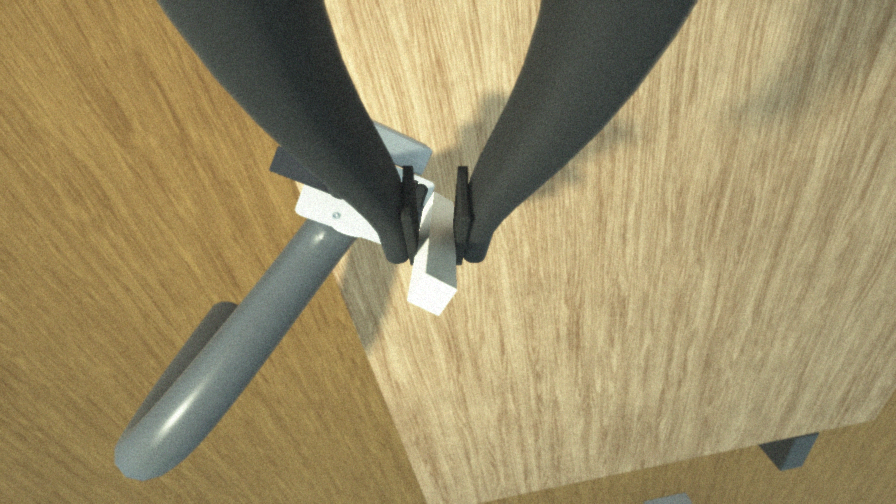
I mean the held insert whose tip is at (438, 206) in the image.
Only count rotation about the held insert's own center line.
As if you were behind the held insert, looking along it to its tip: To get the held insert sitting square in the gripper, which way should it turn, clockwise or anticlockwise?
anticlockwise
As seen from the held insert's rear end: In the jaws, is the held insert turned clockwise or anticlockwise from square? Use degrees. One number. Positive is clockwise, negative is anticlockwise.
31
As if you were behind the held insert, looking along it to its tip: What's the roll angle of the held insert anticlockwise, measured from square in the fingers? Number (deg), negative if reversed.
-31
